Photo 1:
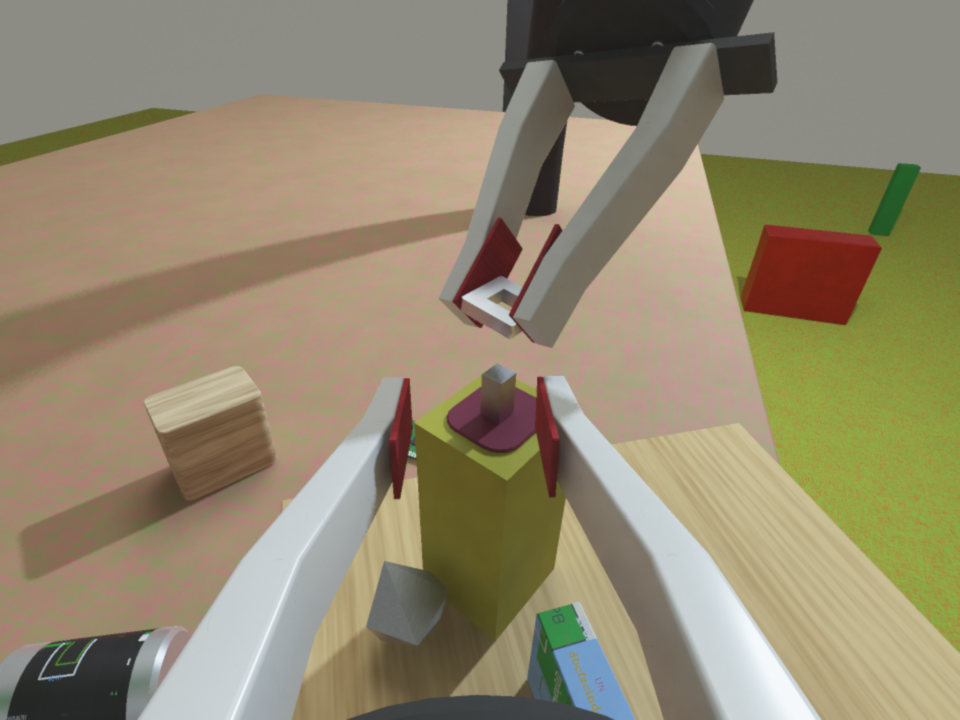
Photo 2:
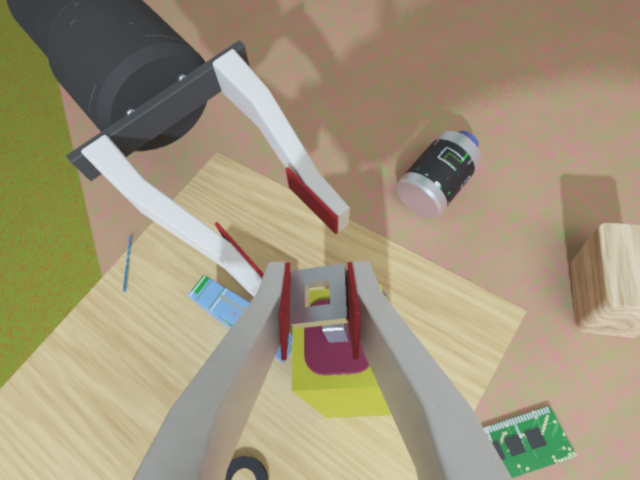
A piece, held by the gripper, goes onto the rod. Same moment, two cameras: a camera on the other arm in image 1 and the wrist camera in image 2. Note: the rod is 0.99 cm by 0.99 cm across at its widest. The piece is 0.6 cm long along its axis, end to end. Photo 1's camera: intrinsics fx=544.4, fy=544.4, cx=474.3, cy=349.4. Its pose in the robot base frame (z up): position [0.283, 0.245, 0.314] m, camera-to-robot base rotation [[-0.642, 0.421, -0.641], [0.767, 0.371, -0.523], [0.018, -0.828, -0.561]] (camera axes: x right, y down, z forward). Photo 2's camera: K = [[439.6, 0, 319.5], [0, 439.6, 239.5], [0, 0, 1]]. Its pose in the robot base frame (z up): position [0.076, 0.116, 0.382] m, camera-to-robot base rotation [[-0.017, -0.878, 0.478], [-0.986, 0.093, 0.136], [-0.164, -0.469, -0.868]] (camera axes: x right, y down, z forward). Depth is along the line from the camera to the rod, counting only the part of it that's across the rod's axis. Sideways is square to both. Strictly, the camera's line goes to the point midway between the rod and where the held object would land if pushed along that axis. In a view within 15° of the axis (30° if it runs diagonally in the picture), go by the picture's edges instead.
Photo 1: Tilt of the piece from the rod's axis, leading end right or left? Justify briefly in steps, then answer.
Leading end at (504, 312)
10 mm back along its center line: (508, 290)
If it were straight, that would be at (505, 288)
The difference has a component of 2.7 px right
At about 2.79 px/mm, that's 2.7 / 2.79 = 1.0 mm
Its top leans asin(1.0 / 10) = 6° that way, so its leading end points left
Answer: left
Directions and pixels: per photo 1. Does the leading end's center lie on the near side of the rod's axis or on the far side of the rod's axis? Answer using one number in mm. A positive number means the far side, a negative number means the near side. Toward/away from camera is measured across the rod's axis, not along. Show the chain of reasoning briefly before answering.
Photo 1: leading end at (504, 312), rod at (499, 372)
Photo 2: leading end at (321, 298), rod at (332, 319)
Let g be the gap along the axis, d the offset away from photo 1's camera, and s the offset to the right in photo 1
s ≈ 0.6 mm
In photo 1 it looks 22.0 mm out along the axis: 0.81 g + 0.59 d = 22.0
In photo 2 it looks 9.7 mm out along the axis: 0.34 g - 0.91 d - 0.24 s = 9.7
Solving: g = 27.5 mm, d = -0.5 mm
Answer: -0.5
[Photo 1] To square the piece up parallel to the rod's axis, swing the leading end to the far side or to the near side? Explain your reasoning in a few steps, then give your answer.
If it were straight, the piece would be seen about 60° from end-on
It's seen about 56° from end-on
Its top leans 60 - 56 = 4° to the near side, so its leading end points to the far side
Answer: near side
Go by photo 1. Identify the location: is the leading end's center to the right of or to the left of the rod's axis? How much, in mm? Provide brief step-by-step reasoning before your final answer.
Leading end at (504, 312), rod at (499, 372)
Gap along the axis ≈ 27.7 mm
Pushed straight on, it lands at (500, 373)
Its miss has a component of 1.6 px right
Scale that way ≈ 2.51 px/mm
Offset = 1.6 / 2.51 = 0.6 mm
Answer: right, 0.6 mm
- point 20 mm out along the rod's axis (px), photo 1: (501, 329)
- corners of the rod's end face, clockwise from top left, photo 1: (484, 372), (497, 363), (514, 371), (501, 381)
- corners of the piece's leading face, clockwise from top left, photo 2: (294, 276), (347, 268), (350, 322), (294, 328)
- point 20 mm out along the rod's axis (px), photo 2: (326, 304)
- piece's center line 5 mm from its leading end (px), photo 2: (317, 294)
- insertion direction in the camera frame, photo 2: [0.16, 0.47, 0.87]
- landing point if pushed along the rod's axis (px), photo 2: (330, 319)
